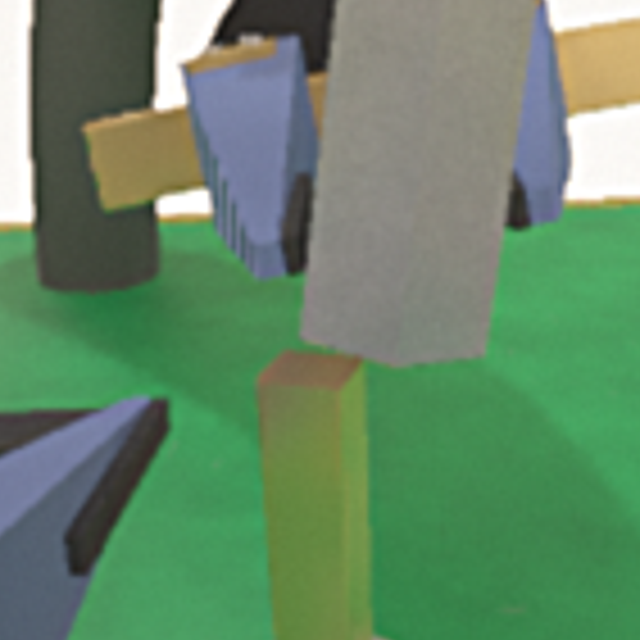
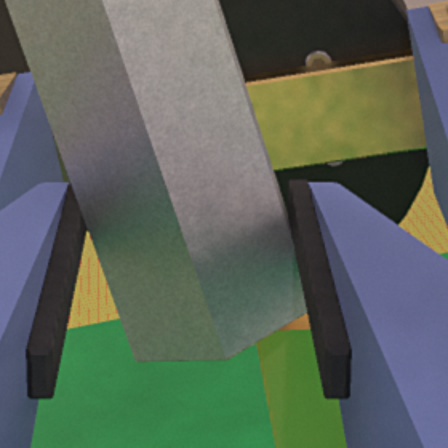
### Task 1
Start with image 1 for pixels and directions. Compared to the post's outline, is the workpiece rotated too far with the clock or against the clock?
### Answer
against
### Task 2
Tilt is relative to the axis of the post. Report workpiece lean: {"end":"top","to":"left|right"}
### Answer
{"end":"top","to":"right"}
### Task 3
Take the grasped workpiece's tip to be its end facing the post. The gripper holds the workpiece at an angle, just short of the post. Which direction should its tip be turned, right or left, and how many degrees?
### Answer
Right, 7 degrees
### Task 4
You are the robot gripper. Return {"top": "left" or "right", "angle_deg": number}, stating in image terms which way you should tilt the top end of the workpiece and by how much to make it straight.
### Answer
{"top": "left", "angle_deg": 7}
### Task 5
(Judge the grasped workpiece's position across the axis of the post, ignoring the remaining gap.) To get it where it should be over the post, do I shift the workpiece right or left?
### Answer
left
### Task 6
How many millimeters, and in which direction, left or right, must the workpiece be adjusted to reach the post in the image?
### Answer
8.5 mm, left
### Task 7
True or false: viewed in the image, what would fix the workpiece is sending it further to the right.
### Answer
False
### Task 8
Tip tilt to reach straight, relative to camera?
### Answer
2° away from the camera.
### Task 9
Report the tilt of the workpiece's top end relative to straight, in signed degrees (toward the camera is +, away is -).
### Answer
-2°
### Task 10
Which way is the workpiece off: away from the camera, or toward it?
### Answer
away
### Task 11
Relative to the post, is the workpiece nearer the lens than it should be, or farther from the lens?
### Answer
Farther
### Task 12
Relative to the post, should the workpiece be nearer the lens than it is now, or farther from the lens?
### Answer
Nearer
